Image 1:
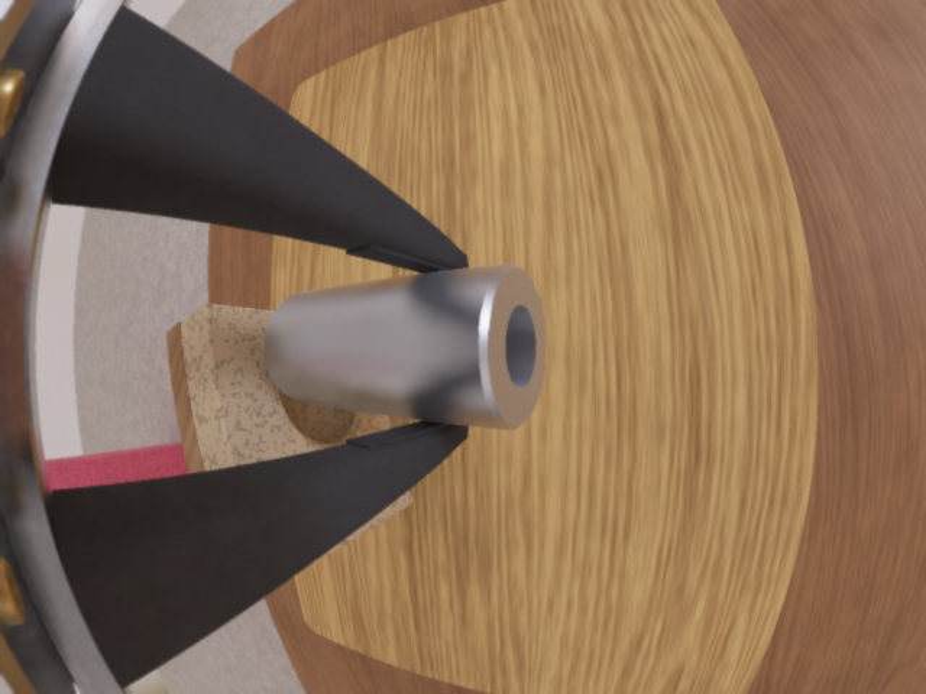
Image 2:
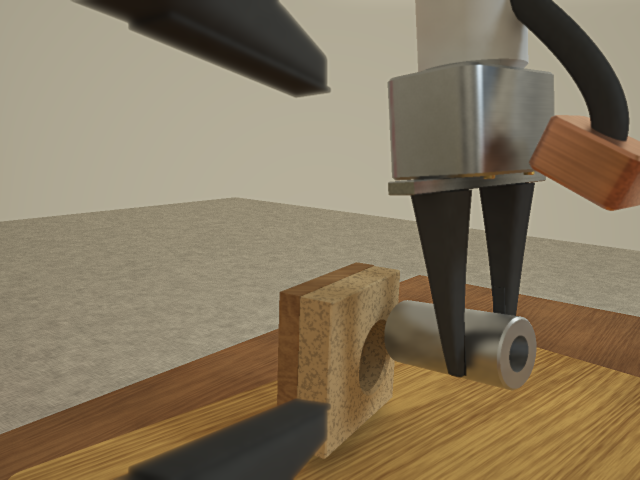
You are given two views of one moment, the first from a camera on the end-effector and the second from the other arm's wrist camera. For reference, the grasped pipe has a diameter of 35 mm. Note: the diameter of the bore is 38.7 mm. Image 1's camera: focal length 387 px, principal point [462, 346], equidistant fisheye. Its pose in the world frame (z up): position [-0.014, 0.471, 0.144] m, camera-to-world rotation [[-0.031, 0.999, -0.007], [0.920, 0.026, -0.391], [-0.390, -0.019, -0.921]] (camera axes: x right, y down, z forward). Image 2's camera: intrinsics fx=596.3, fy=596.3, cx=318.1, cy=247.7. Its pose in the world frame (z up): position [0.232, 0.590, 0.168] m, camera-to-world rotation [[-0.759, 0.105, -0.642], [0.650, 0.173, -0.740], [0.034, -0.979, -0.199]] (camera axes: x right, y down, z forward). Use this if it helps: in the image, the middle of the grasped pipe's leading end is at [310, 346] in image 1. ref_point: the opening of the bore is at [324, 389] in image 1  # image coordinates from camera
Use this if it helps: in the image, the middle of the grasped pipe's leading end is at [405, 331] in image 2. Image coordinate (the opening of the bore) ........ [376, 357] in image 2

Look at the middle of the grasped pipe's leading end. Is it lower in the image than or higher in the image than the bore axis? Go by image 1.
Higher

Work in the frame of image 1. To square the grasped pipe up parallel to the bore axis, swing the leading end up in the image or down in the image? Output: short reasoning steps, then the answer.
Leading end at [310, 346]
50 mm back along its center line: [444, 346]
If it were straight, that would be at [448, 287]
The difference has a component of 54.6 px down in the image
At about 4.14 px/mm, that's 54.6 / 4.14 = 13.2 mm
Its rear end leans asin(13.2 / 50) = 15° that way, so its leading end points up in the image
Final answer: Down

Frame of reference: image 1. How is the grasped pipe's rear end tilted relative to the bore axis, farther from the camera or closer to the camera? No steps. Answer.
Closer

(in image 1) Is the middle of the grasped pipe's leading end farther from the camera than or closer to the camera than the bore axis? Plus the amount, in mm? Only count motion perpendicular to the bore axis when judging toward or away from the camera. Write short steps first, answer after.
Image 1: leading end at [310, 346], bore at [324, 389]
Image 2: leading end at [405, 331], bore at [376, 357]
Let g be the gap along the axis, d the offset away from image 1's camera, and s the offset downward in image 1
s ≈ -14.7 mm
In image 1 it looks 0.2 mm out along the axis: 0.73 g + 0.68 d + 0.05 s = 0.2
In image 2 it looks -17.7 mm across the axis (down is positive): 0.8 d + 0.6 s = -17.7
Solving: g = 11.6 mm, d = -11.1 mm
Final answer: Closer, 11.1 mm

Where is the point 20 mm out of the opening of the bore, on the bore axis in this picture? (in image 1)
[366, 374]

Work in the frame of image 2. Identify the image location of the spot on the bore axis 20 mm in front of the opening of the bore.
[409, 365]

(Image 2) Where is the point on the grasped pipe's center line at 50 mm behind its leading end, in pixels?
[483, 346]

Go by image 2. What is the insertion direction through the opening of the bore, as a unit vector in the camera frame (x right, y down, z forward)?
[-0.86, -0.13, 0.49]

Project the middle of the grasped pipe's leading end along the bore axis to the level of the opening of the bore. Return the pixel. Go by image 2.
[386, 327]

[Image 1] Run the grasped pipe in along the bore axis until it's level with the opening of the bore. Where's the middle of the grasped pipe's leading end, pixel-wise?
[287, 357]

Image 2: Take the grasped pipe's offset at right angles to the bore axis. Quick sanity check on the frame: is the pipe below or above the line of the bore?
Above

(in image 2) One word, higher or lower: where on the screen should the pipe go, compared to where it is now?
lower

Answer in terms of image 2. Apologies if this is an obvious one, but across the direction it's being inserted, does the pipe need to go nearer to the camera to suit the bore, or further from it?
nearer
